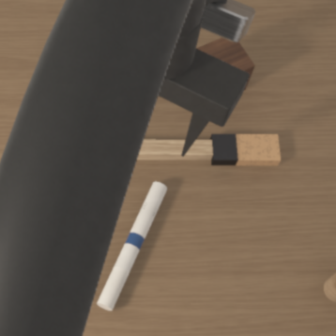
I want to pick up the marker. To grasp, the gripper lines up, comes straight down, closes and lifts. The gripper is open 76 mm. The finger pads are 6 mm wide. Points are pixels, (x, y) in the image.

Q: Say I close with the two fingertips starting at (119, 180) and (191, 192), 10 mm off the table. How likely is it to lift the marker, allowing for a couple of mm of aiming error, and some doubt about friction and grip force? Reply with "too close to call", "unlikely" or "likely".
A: too close to call
